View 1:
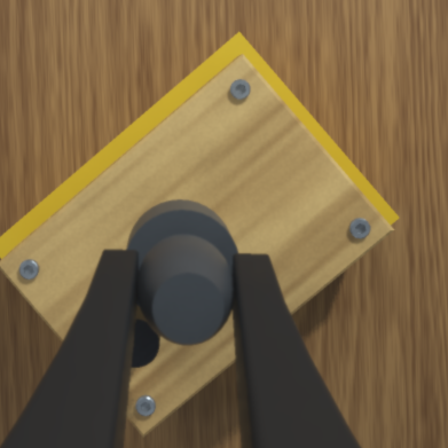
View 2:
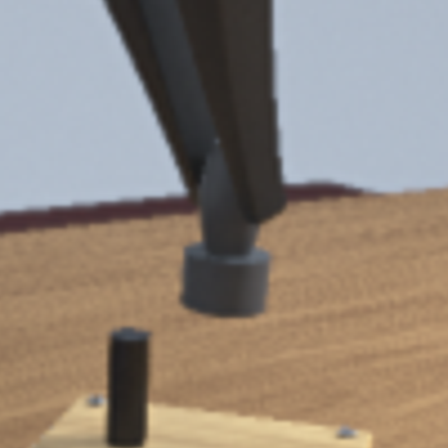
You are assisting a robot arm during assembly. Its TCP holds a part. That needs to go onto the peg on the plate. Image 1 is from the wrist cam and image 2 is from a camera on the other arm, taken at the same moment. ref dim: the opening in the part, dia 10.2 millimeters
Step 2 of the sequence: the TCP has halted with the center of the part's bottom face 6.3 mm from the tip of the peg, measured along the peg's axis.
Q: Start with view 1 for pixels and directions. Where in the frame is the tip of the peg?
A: [134, 343]
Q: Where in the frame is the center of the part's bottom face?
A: [179, 252]
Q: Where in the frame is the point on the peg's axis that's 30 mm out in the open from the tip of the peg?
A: [122, 408]
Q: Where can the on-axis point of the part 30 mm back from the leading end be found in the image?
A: [186, 296]
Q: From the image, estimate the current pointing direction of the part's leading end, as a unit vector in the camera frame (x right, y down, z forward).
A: [0.02, -0.02, 1.00]
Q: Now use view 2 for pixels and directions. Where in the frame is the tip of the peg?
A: [130, 333]
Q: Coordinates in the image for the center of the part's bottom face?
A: [222, 305]
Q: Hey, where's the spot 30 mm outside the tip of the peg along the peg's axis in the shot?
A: [135, 199]
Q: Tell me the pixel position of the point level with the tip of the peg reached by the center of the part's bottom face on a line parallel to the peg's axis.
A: [221, 332]
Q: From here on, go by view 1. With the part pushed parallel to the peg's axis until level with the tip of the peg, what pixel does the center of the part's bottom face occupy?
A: [180, 245]
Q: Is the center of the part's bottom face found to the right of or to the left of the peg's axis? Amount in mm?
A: Right, 6.1 mm
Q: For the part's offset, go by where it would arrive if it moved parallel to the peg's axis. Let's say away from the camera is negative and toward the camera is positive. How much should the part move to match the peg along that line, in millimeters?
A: -19.8 mm
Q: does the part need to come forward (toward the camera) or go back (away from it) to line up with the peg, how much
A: back, 19.8 mm
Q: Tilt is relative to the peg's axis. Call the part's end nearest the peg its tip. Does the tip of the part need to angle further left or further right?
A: Further right
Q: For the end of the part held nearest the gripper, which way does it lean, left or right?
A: right
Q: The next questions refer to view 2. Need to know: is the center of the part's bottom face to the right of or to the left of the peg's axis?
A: Right
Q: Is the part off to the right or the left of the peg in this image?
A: The right
